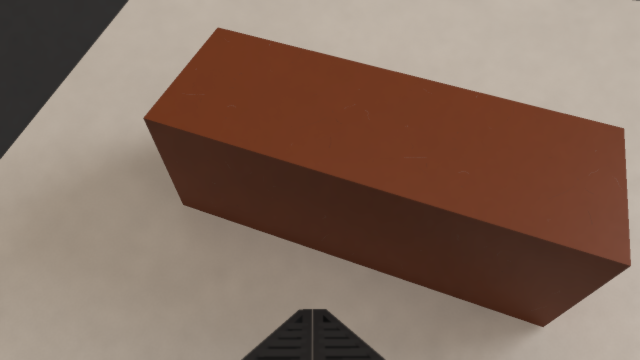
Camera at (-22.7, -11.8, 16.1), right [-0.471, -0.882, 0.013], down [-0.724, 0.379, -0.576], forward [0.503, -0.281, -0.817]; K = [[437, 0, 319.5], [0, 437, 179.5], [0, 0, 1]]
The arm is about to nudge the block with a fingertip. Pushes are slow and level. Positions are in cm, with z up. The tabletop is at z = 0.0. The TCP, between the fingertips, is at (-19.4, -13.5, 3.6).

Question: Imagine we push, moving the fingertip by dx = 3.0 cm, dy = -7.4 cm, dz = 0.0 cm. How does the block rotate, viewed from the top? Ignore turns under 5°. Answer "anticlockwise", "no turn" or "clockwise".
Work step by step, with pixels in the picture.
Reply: The push goes from (312, 327) to (453, 157).
In the picture, it goes mostly up.
The center of mass is at (374, 171). Projected to the push's height, it's at (377, 156).
The push's line passes right of the center of mass.
Pushing up, right of the center of mass, turns it counterclockwise.
Answer: anticlockwise
